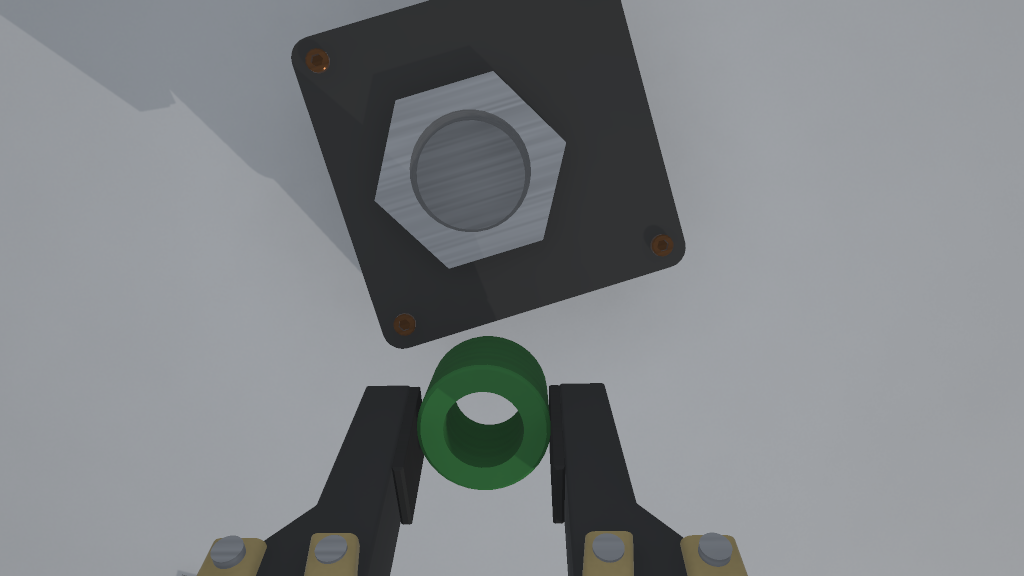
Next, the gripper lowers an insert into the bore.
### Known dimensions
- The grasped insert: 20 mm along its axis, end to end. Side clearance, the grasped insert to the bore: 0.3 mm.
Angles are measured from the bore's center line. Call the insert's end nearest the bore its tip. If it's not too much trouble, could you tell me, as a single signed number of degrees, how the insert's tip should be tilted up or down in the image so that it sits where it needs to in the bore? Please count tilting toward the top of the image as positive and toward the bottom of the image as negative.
-5°
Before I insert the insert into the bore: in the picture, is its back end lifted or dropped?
Dropped
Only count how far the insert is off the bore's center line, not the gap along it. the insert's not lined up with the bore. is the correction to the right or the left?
to the left
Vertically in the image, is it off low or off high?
Low
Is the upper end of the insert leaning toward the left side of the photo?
Yes
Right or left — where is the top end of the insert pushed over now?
It is pushed over to the left.
